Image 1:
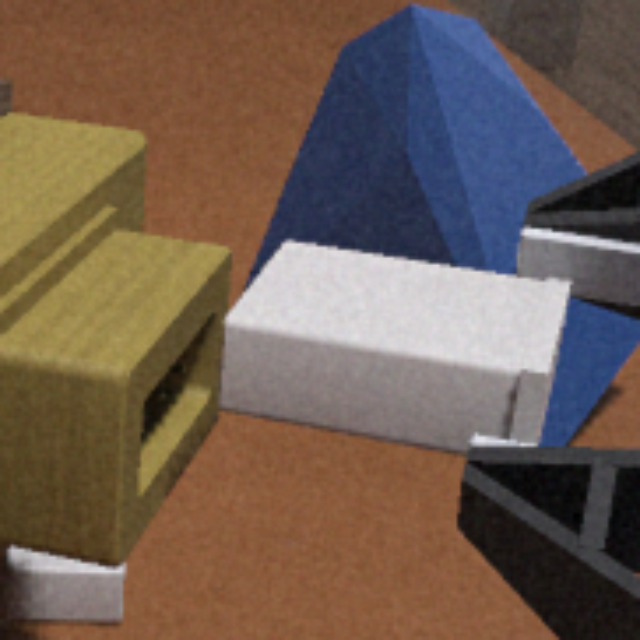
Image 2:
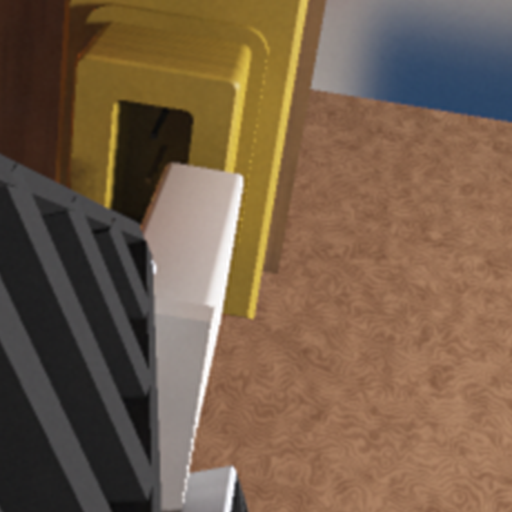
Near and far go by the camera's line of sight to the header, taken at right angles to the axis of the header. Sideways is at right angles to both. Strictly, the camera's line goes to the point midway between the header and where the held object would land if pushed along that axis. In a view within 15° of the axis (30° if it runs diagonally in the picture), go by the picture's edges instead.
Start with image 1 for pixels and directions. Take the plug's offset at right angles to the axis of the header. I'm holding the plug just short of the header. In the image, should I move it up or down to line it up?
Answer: down
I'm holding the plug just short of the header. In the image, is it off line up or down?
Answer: up
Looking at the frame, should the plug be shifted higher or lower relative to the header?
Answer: Lower
